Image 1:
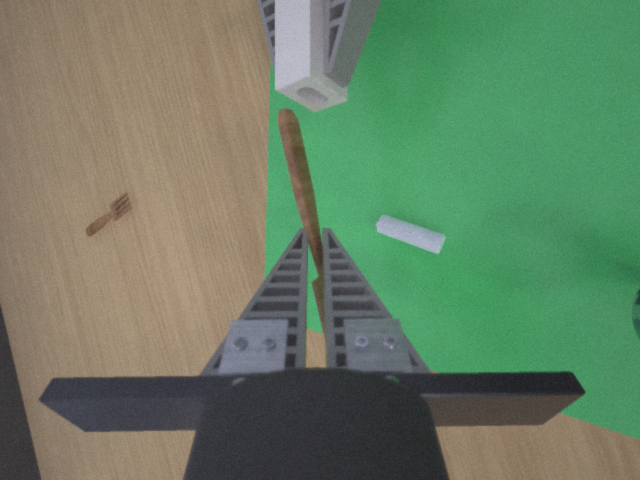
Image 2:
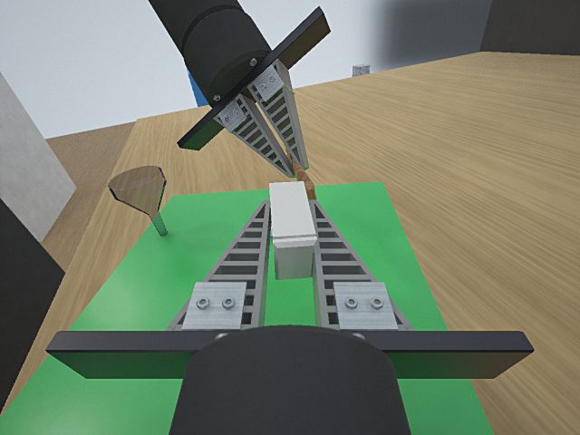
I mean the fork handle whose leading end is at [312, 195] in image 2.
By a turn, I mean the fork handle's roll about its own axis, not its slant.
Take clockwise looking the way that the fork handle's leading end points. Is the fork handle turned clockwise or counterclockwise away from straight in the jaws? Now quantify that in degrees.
26 deg counterclockwise
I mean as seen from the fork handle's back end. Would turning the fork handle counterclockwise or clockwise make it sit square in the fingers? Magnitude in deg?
26 deg clockwise
